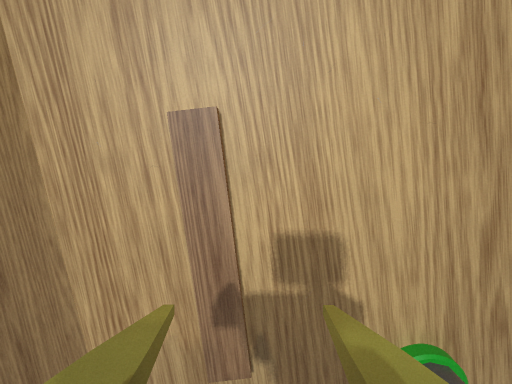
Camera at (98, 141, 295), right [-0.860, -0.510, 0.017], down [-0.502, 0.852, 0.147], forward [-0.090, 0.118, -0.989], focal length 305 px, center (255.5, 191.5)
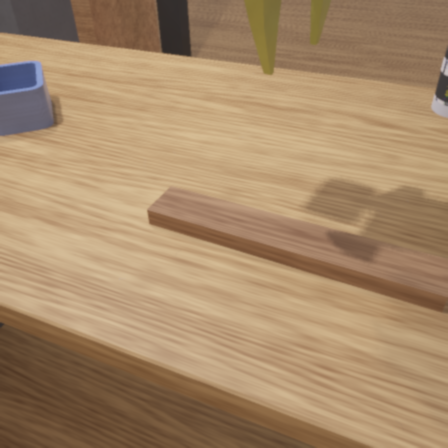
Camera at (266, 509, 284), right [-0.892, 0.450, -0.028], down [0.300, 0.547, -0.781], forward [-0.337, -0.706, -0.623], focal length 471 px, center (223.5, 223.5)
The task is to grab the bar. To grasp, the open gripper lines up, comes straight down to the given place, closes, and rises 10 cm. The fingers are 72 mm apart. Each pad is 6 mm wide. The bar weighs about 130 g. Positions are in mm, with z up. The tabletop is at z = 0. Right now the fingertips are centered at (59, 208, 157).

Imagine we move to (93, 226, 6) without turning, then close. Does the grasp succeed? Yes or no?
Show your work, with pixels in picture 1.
Open fingertips: (173, 225) and (247, 225)
Their height above the table: 6 mm
Way in: clear.
The fingers overlap it by 12 mm from their tips.
Width at the pads: 44 mm
Once gripped, the pads press on it about 5° from head-on.
Weight: about 130 g
Center of mass: (213, 250), 25 mm horizontally from the middle of where it's gripped
The pads can hold that.
Answer: Yes
